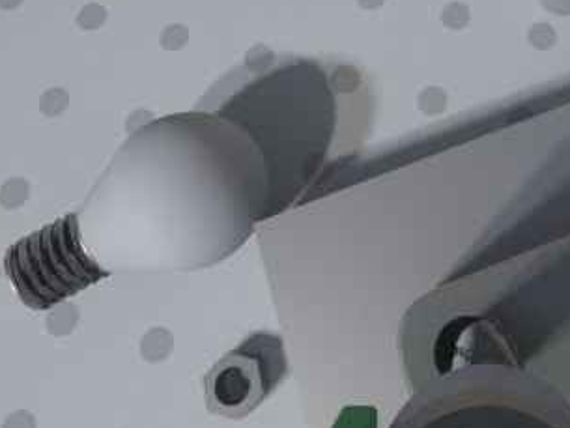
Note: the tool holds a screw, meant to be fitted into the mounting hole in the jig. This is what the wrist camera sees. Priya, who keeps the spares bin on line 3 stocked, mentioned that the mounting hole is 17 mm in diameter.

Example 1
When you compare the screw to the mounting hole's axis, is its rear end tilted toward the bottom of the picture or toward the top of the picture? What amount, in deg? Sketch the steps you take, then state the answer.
Tip at (487, 352)
50 mm back along its center line: (487, 409)
If it were straight, that would be at (488, 383)
The difference has a component of 26.9 px toward the bottom of the picture
At about 6.16 px/mm, that's 26.9 / 6.16 = 4.4 mm
Its rear end leans asin(4.4 / 50) = 5° that way, so its tip points toward the top of the picture
Answer: 5 deg down
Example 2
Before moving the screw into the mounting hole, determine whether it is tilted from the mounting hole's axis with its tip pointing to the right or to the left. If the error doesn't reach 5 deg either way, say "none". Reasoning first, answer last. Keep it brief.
Tip at (487, 352)
50 mm back along its center line: (487, 409)
If it were straight, that would be at (488, 383)
The difference has a component of 0.7 px to the left
At about 5.51 px/mm, that's 0.7 / 5.51 = 0.1 mm
Its rear end leans asin(0.1 / 50) = 0° that way
Answer: none
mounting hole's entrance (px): (468, 352)
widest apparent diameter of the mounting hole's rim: 75 px
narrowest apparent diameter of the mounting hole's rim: 68 px
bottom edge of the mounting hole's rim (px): (467, 390)
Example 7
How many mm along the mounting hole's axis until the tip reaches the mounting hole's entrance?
Can't tell exactly from nearly end-on: about 0 to 21 mm. A look from the side would help.
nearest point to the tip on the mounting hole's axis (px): (468, 353)
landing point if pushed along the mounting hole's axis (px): (487, 352)
